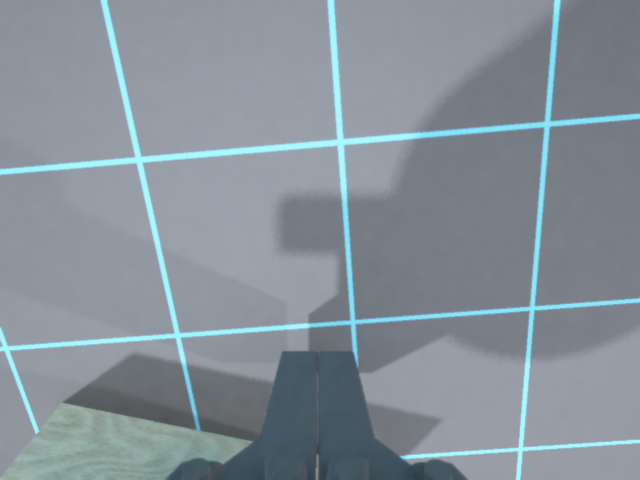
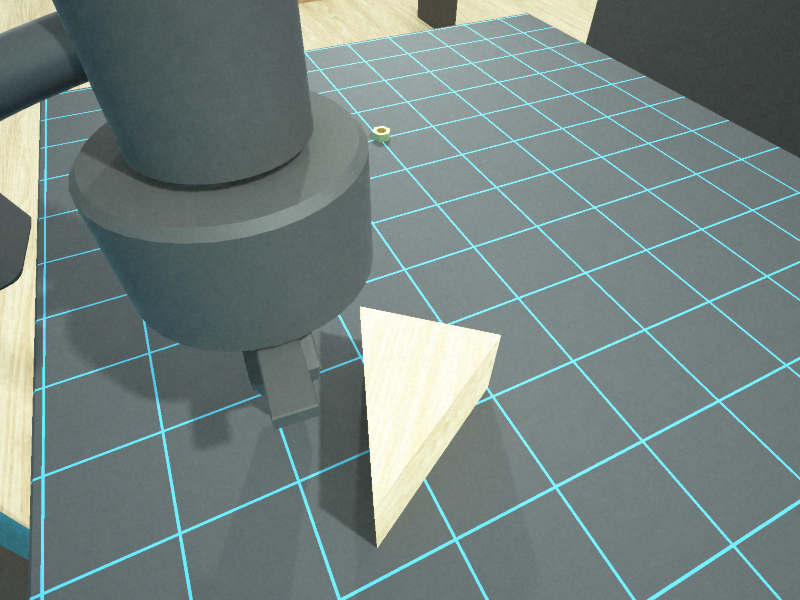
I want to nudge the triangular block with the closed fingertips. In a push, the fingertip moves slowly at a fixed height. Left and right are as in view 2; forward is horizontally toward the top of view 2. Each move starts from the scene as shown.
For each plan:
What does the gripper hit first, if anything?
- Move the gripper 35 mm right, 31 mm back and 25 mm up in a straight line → The triangular block
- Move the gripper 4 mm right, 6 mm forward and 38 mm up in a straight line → Nothing
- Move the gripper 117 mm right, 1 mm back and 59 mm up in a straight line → The triangular block
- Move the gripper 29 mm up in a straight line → Nothing
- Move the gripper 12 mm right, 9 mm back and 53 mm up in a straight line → Nothing
